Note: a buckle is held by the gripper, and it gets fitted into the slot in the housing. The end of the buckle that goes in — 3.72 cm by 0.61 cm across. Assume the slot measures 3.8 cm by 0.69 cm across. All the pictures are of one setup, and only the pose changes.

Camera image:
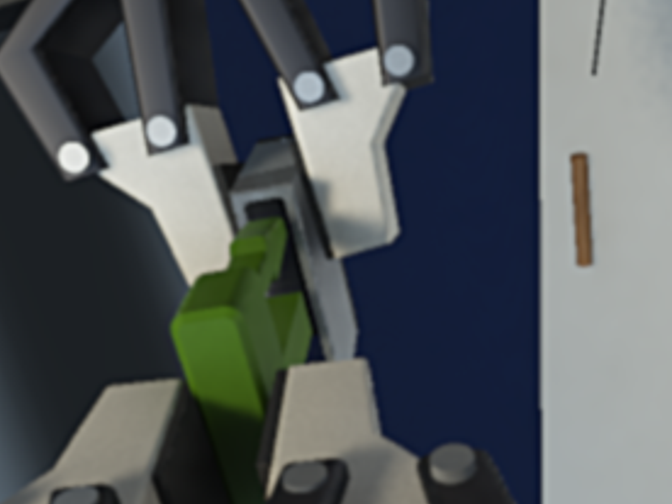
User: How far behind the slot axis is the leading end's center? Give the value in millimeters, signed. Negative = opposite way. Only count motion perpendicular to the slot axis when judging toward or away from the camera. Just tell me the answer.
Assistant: -0.1

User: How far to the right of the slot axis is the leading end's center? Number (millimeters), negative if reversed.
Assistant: 0.0

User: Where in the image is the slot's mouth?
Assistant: (291, 305)

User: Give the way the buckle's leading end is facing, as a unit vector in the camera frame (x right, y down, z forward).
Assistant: [-0.05, -0.47, 0.88]

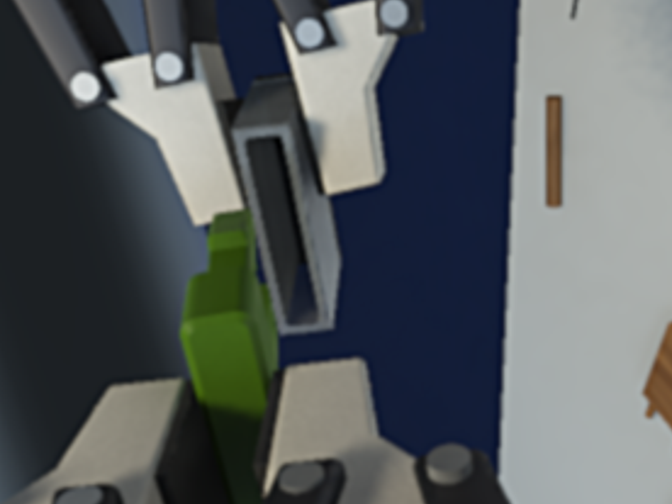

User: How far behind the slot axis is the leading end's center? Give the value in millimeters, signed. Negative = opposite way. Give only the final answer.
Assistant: 2.7

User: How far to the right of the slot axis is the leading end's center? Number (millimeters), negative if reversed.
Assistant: -2.1

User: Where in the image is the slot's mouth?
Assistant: (284, 236)

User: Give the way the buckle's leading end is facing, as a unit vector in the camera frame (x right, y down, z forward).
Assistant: [-0.18, -0.51, 0.84]

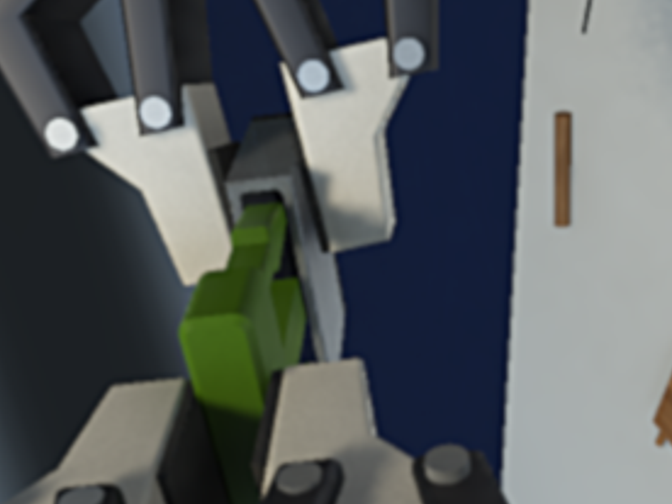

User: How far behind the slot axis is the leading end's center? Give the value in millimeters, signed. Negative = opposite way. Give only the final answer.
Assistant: 0.0

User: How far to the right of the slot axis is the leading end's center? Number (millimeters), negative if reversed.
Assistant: 0.0

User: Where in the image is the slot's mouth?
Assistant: (283, 298)

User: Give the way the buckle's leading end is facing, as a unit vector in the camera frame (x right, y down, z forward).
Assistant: [-0.07, -0.53, 0.84]
